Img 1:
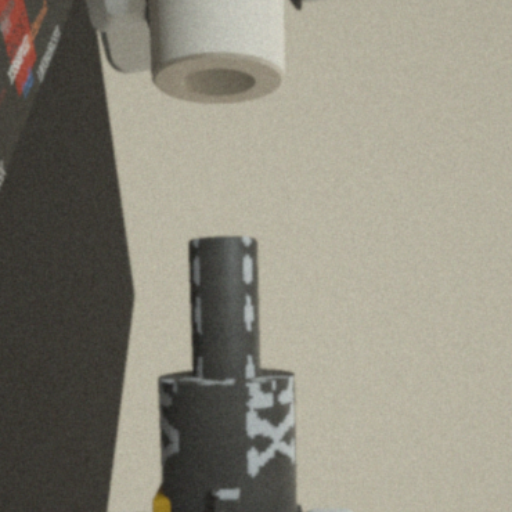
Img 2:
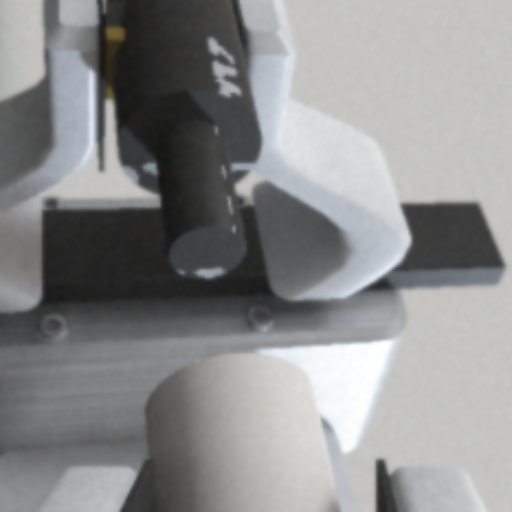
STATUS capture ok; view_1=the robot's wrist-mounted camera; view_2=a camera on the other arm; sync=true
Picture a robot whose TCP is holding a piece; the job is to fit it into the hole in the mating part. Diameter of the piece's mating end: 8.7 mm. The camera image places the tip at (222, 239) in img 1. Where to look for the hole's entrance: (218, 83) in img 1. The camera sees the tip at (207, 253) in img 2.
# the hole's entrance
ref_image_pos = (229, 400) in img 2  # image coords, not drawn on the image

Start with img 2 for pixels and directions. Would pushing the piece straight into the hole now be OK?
Yes. It's lined up and straight, so push it straight in.
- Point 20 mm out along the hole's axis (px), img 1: (223, 250)
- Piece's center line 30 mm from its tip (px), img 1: (229, 476)
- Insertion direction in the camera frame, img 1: [-0.02, -1.00, -0.09]
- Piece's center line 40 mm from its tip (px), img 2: (172, 32)
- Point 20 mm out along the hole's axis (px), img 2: (205, 244)
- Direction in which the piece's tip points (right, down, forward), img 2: [0.18, 0.74, -0.65]
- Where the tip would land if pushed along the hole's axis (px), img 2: (229, 400)
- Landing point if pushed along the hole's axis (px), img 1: (218, 83)
